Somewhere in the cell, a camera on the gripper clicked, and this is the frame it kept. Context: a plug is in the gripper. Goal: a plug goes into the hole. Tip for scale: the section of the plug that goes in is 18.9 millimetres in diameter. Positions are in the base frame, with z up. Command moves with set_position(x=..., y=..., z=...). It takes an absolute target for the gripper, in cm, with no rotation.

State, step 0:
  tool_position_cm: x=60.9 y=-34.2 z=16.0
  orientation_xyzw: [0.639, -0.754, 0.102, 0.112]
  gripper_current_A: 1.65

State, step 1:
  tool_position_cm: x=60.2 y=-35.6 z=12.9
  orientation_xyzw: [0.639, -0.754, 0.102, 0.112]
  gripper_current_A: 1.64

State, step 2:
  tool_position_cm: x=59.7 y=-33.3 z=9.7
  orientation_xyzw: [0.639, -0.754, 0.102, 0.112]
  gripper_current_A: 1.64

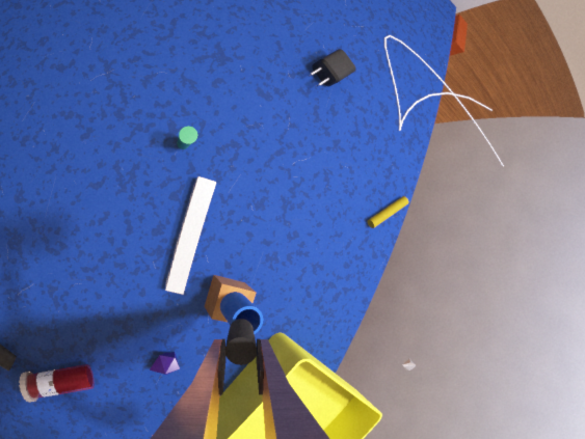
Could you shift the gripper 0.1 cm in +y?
set_position(x=59.7, y=-33.2, z=9.7)
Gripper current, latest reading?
1.64 A
